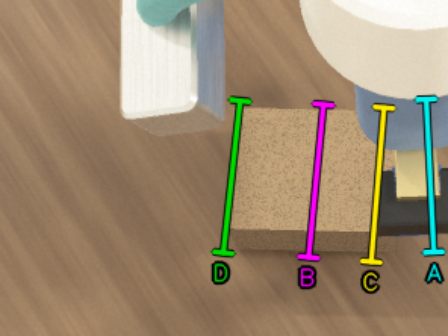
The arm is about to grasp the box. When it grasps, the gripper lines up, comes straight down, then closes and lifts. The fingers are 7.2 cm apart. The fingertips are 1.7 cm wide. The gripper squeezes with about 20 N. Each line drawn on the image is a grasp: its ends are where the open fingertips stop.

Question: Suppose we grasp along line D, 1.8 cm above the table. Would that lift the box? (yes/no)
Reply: yes
